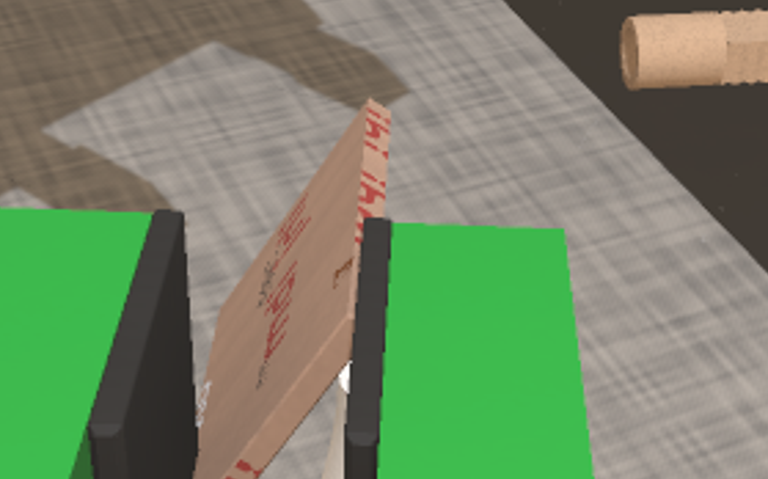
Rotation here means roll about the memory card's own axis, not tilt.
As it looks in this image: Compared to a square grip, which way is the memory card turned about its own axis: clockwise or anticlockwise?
Clockwise
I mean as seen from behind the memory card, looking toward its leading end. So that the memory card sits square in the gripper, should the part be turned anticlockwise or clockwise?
Anticlockwise
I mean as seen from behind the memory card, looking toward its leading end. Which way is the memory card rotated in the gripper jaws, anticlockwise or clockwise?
Clockwise
